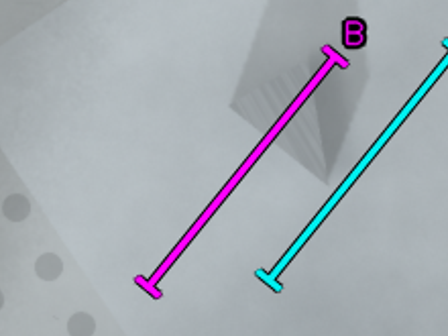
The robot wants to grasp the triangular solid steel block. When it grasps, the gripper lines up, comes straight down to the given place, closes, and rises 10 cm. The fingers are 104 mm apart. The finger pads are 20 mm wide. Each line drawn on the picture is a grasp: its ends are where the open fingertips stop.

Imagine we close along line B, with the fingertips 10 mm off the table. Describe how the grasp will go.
It's held firmly, and lifts cleanly.
